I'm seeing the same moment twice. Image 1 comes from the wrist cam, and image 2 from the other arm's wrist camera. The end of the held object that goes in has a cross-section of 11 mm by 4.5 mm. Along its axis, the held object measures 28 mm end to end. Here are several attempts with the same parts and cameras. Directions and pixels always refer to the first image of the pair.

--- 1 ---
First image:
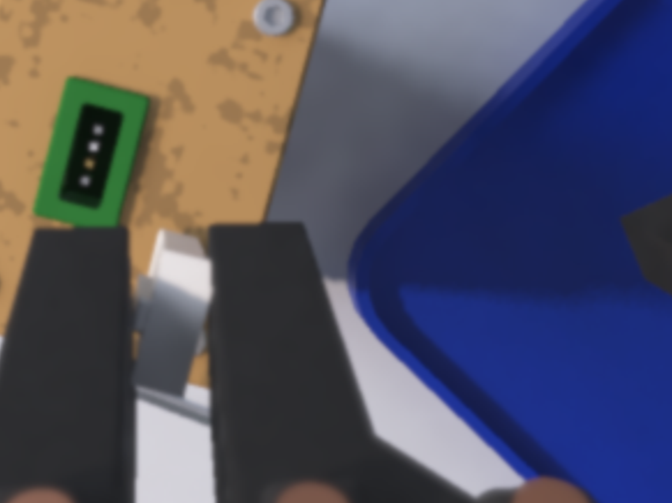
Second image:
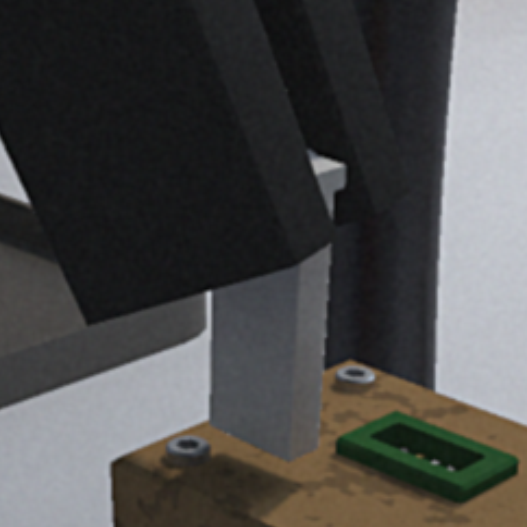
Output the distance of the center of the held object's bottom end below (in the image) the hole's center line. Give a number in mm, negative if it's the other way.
+14.0
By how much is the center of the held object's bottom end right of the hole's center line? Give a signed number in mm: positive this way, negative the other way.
+8.6
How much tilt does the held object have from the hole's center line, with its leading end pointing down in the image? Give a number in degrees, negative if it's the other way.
+2
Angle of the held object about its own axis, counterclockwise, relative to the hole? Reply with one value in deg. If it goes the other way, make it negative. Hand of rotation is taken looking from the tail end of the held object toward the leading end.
0
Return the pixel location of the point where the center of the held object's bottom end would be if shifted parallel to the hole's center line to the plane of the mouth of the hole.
(167, 278)

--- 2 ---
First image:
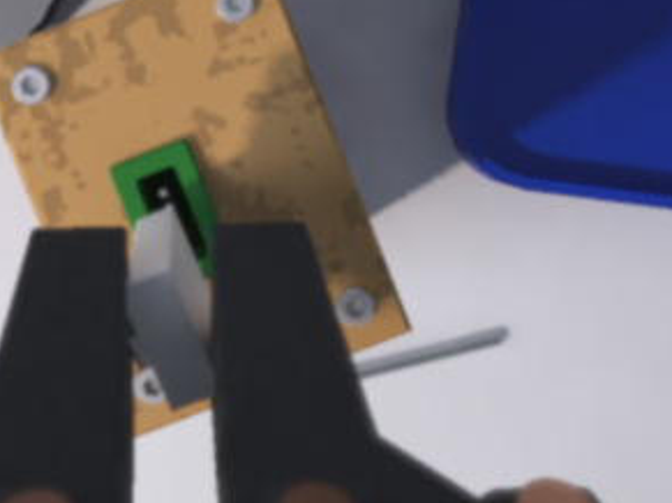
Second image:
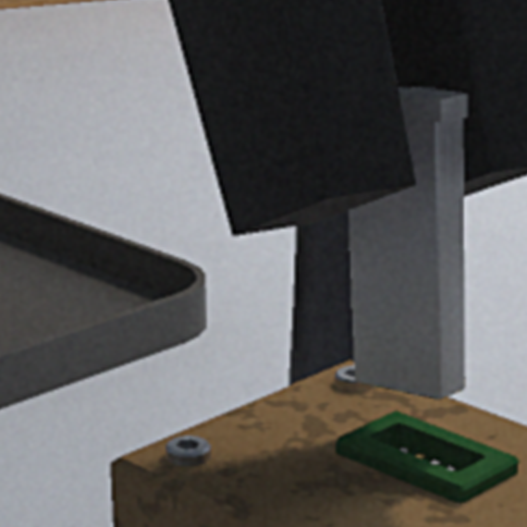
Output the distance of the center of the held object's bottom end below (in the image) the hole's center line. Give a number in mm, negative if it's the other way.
+3.9
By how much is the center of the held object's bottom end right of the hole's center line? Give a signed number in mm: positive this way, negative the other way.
+0.1
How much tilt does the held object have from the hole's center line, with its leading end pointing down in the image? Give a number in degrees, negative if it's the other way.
-8
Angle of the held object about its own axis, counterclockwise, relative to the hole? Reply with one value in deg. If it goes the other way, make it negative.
+1
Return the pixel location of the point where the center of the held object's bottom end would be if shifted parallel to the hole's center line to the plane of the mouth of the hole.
(173, 251)

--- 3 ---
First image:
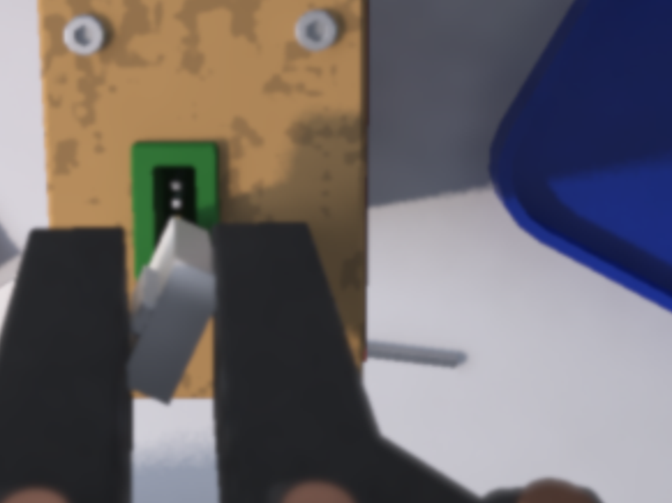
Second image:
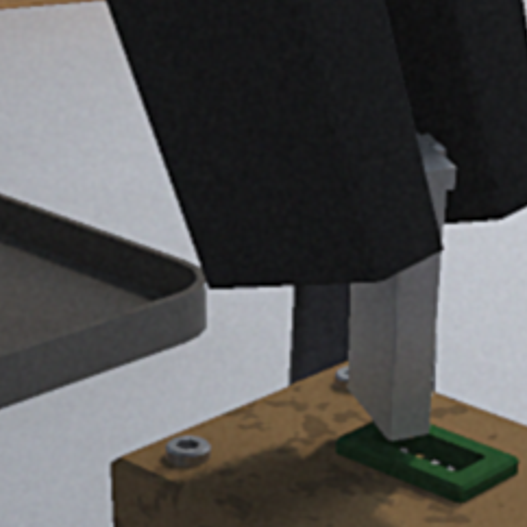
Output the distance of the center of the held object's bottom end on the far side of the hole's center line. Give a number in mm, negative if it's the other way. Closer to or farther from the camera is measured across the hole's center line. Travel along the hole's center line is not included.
+5.5
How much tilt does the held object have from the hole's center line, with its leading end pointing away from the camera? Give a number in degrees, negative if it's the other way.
+6
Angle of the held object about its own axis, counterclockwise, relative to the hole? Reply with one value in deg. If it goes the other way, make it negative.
-26
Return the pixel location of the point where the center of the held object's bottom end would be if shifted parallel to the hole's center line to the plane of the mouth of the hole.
(172, 263)

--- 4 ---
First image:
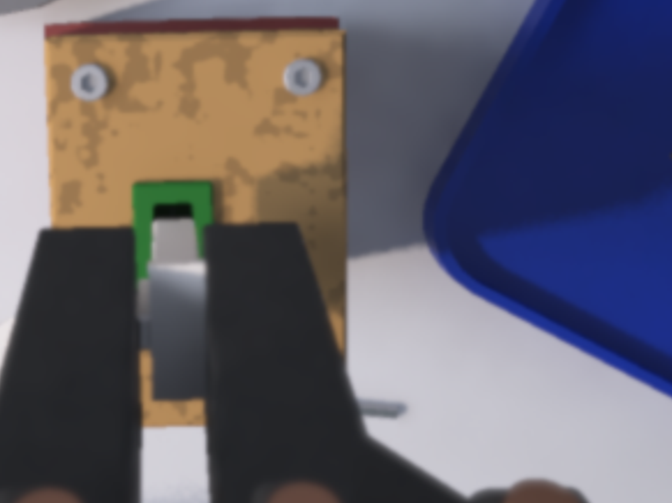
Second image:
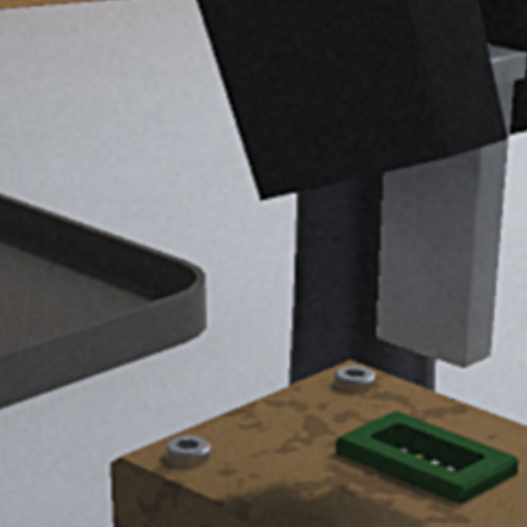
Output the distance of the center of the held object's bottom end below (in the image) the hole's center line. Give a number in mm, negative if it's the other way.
0.0
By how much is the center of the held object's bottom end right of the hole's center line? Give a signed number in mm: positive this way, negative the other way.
0.0
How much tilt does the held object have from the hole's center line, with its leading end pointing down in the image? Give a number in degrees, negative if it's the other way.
0
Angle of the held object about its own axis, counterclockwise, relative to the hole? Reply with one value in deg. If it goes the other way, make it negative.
0
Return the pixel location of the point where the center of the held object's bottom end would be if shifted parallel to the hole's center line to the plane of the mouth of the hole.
(174, 249)
